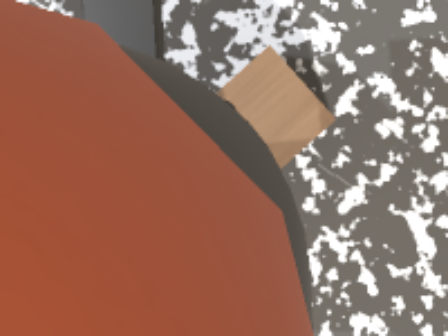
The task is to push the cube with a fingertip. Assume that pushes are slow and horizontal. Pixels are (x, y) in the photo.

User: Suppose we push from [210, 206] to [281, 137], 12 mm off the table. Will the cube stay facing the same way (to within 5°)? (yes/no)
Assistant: no
